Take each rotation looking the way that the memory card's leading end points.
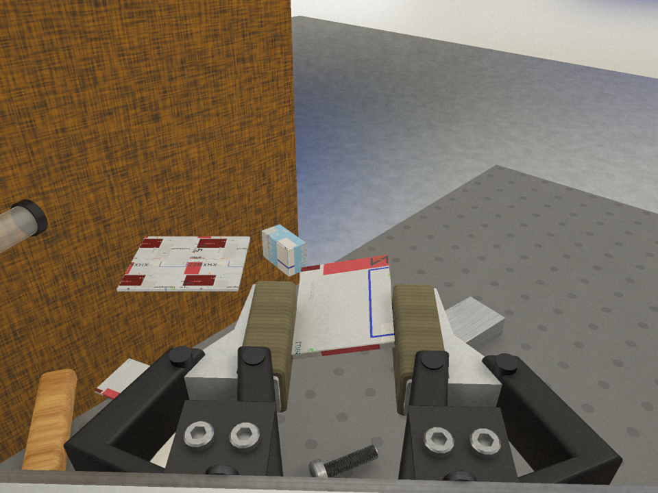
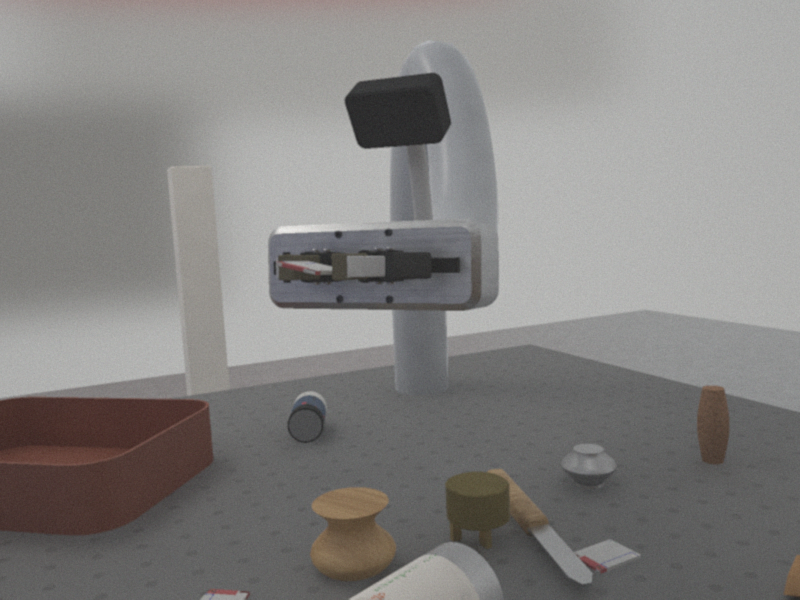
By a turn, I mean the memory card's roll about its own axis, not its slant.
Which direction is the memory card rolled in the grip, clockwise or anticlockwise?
anticlockwise

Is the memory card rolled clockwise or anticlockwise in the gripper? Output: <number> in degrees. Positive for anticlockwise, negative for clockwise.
12.1

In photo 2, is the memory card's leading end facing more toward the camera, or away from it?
toward
